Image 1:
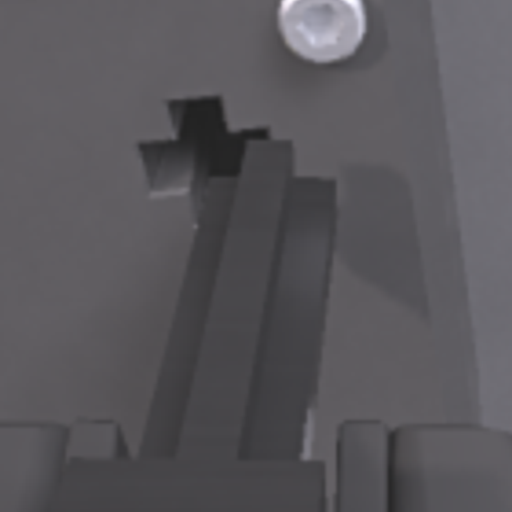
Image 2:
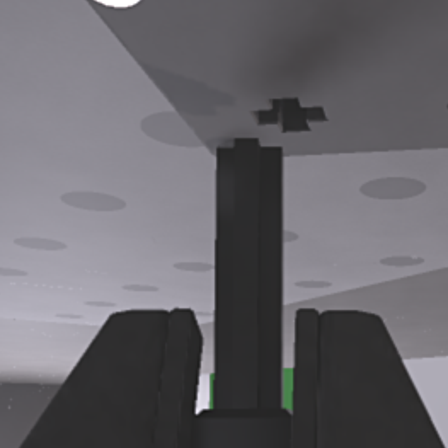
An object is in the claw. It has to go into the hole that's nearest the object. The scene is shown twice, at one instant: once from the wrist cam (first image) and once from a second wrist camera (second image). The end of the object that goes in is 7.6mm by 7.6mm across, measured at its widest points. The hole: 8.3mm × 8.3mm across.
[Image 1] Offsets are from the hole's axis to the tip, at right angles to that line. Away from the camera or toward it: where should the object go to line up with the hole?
Away from it
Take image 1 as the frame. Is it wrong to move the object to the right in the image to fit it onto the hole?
Yes
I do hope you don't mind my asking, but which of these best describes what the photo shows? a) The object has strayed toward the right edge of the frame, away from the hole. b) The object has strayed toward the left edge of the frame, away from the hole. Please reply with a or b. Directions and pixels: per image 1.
a
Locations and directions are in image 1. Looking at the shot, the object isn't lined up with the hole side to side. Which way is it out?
Right
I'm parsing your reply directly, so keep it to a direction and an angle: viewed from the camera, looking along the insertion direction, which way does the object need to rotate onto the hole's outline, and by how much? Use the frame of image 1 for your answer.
counterclockwise 7.9°
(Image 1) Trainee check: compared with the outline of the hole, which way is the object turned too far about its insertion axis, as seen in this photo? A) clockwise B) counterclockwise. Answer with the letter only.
A
